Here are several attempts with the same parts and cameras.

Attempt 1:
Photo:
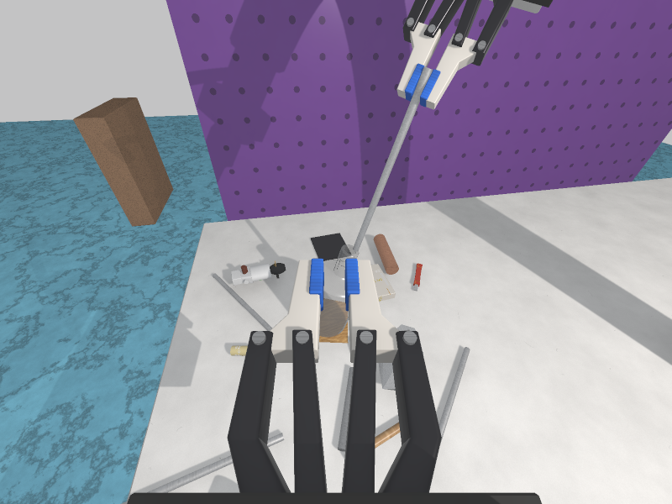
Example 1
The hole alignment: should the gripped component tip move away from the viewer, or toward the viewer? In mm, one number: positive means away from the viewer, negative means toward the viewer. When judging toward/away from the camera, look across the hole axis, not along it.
-4

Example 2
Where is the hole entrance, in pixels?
(350, 250)

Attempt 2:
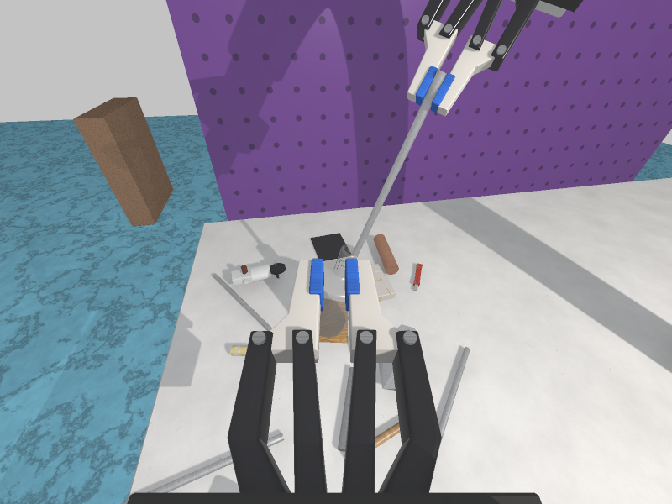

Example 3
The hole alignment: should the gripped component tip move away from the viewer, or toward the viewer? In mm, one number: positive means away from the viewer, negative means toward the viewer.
5

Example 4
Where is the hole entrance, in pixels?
(350, 250)

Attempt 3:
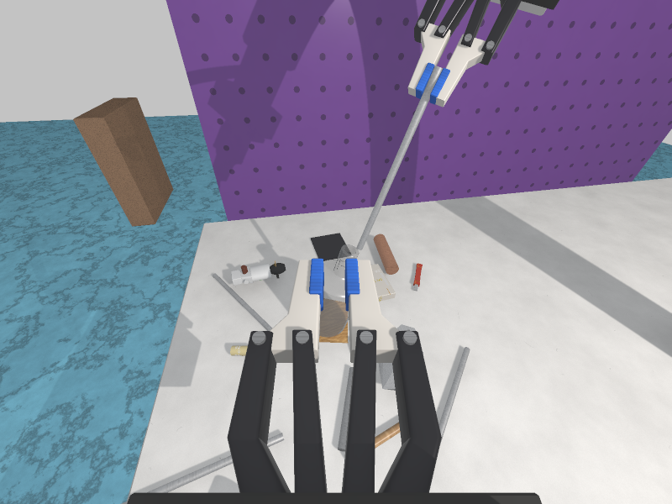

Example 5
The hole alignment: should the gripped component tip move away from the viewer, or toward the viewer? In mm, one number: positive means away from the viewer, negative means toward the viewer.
-5

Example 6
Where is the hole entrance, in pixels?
(350, 250)

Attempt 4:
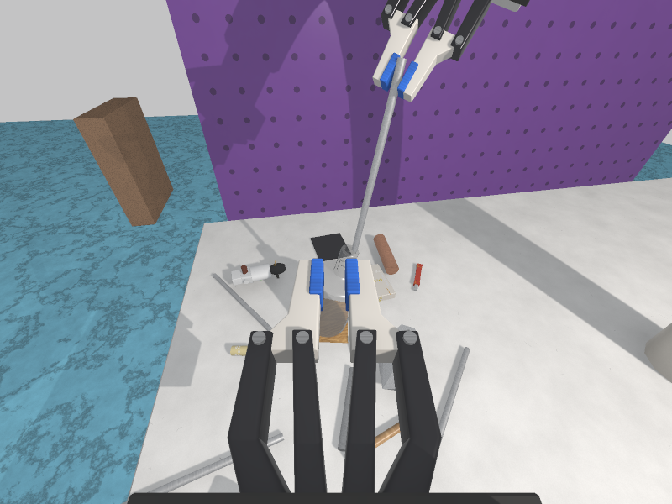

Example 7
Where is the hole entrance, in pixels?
(350, 250)

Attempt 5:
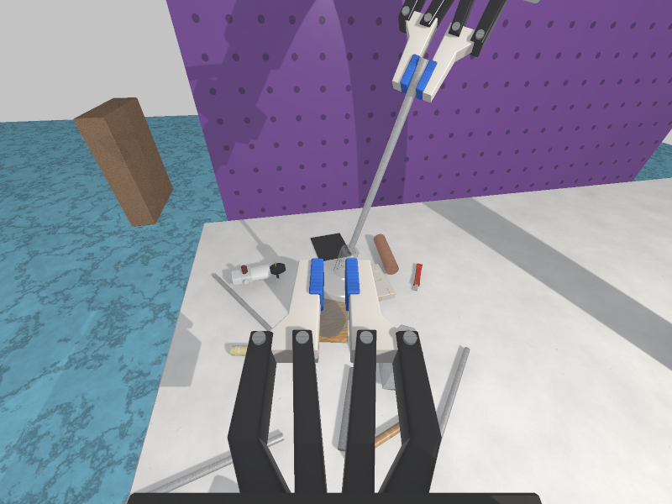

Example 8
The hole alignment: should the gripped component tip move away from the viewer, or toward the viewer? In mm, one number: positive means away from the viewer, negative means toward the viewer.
0

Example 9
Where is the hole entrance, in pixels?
(350, 250)

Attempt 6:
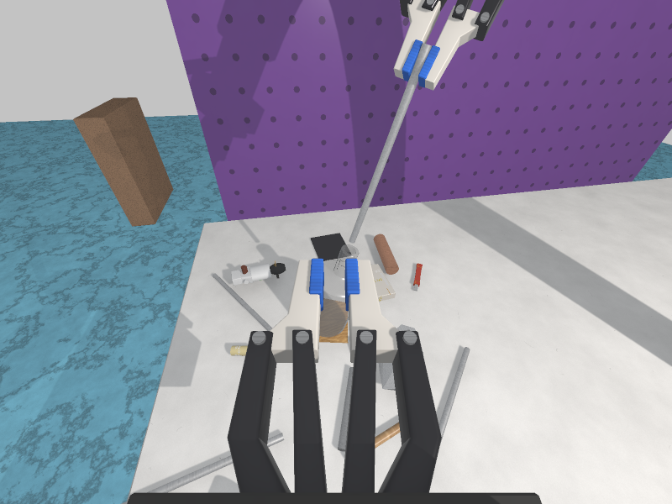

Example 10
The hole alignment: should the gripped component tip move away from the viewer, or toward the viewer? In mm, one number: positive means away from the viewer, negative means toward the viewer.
1

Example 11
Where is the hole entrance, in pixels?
(350, 250)

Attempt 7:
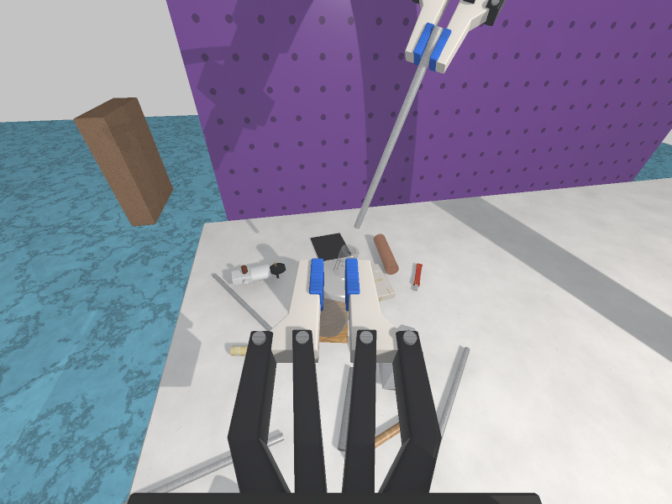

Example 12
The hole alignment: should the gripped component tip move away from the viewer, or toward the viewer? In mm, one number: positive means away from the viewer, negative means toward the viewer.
-11

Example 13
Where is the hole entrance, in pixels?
(350, 250)

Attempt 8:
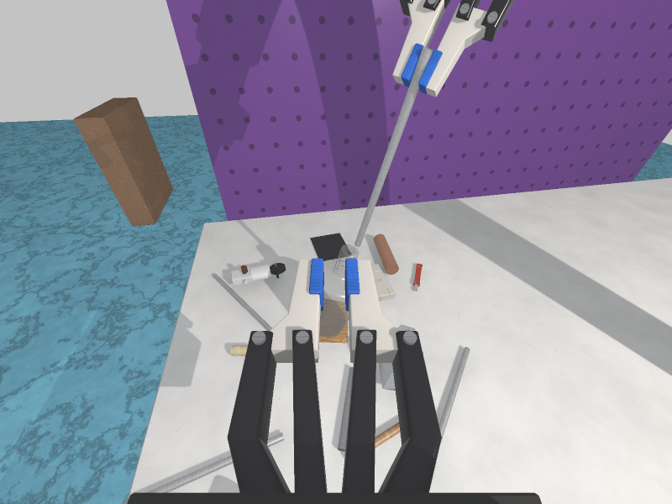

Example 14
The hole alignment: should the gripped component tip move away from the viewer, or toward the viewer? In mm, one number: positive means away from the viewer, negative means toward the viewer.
2

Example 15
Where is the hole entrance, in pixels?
(350, 250)
